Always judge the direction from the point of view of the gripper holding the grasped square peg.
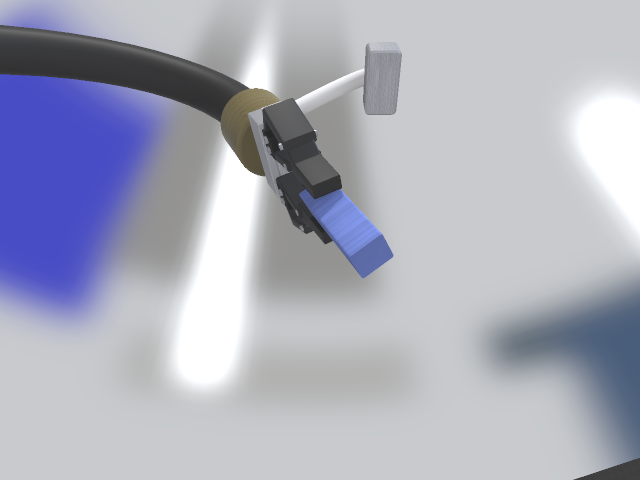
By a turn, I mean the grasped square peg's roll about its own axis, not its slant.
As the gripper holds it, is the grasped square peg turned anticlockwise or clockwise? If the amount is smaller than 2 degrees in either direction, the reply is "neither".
Clockwise
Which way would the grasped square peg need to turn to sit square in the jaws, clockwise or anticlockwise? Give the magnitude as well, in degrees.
Anticlockwise, 17 degrees
